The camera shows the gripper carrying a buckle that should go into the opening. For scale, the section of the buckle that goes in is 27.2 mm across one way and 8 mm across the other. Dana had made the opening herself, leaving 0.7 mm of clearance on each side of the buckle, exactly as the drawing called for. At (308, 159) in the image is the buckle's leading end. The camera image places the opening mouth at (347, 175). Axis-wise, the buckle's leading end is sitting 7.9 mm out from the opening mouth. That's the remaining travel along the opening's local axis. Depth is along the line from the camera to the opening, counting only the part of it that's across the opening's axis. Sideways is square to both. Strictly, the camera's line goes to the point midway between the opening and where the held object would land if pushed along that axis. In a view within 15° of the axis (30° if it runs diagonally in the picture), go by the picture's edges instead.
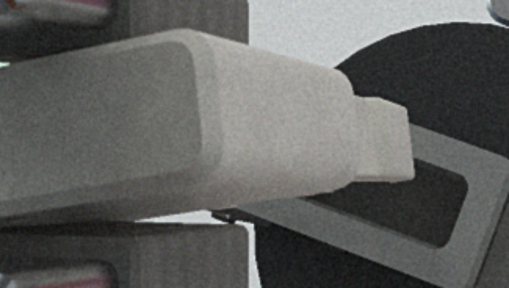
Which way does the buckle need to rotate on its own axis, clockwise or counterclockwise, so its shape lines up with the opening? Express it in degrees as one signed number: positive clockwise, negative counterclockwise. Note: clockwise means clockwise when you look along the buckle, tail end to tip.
27

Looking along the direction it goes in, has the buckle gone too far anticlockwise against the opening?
Yes

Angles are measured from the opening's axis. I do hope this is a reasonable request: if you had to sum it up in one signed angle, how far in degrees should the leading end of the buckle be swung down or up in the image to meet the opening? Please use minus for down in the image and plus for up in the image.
-8°

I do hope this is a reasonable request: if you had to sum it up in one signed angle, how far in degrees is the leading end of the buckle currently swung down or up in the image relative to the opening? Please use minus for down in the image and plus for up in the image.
+8°

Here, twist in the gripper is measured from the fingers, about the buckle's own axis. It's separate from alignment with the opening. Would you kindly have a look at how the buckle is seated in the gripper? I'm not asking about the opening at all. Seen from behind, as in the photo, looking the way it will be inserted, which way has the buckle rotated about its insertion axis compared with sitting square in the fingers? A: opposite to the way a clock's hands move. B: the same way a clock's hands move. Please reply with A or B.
A

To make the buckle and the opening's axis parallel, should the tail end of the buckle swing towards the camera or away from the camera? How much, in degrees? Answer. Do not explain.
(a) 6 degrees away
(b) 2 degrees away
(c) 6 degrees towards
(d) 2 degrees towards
c

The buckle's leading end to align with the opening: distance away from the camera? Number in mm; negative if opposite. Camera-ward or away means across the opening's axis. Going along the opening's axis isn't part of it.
-2.1

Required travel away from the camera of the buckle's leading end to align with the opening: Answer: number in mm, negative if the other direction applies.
-2.1
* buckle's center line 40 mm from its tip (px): (39, 136)
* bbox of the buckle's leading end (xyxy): [208, 105, 415, 210]
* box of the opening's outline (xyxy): [227, 99, 472, 254]
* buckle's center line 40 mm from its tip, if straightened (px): (112, 80)
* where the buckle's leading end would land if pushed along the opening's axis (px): (332, 168)
